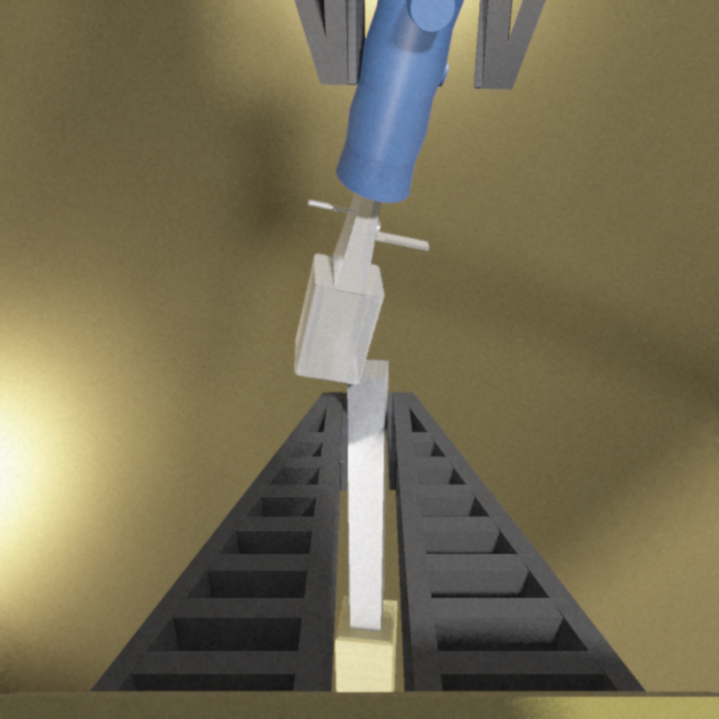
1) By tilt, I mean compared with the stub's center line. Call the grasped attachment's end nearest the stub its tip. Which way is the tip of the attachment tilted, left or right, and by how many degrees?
Left, 14 degrees
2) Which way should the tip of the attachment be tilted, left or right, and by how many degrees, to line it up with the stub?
Right, 14 degrees
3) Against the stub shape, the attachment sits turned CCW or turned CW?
CCW
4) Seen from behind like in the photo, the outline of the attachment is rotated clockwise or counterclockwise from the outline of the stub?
counterclockwise
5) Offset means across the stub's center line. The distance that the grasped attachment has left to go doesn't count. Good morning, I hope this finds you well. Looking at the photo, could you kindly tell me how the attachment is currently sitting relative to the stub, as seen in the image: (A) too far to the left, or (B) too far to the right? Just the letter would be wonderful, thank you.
A
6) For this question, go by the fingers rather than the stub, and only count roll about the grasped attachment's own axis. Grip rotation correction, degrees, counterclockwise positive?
-16°
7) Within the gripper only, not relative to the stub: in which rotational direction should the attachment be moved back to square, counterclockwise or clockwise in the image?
Clockwise
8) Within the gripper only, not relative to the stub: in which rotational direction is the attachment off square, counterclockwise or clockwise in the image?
Counterclockwise
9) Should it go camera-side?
No.
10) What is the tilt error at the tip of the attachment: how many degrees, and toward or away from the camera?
6° away from the camera
